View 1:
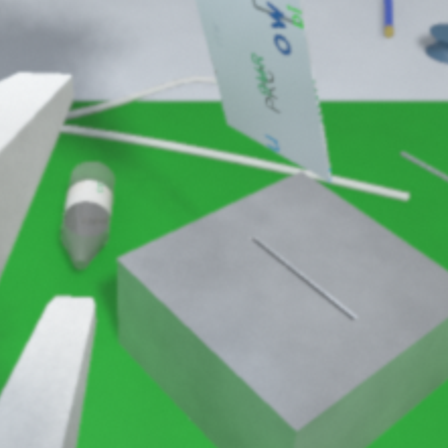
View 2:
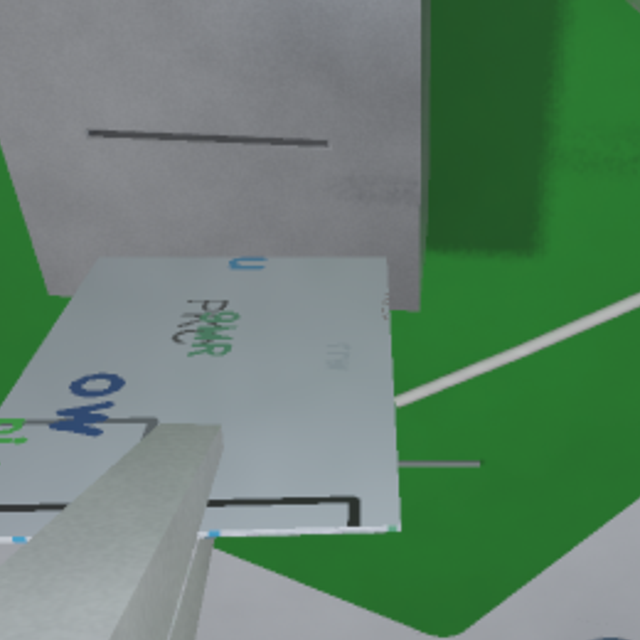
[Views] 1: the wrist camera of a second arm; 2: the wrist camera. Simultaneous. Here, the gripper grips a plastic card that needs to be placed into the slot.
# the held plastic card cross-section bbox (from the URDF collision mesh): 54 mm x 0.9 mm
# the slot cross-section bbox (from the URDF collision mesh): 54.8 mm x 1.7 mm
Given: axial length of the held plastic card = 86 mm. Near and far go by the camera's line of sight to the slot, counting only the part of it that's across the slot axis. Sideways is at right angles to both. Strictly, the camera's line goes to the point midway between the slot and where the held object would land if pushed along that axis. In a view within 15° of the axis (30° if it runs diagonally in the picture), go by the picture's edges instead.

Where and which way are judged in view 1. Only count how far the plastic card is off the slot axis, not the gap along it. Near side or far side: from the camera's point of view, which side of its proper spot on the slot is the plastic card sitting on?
Far side
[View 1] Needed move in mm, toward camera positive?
10.1 mm
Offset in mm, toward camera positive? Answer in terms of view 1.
-10.1 mm
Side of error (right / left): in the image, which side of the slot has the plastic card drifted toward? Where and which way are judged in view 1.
Left
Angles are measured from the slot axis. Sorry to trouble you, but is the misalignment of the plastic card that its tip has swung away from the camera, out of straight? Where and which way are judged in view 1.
Yes
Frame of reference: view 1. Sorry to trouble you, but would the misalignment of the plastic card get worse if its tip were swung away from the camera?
Yes
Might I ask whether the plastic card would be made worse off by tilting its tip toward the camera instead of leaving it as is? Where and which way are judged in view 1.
No
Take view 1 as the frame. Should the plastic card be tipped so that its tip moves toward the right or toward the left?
Its tip should move toward the left.
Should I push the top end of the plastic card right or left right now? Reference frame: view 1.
Right
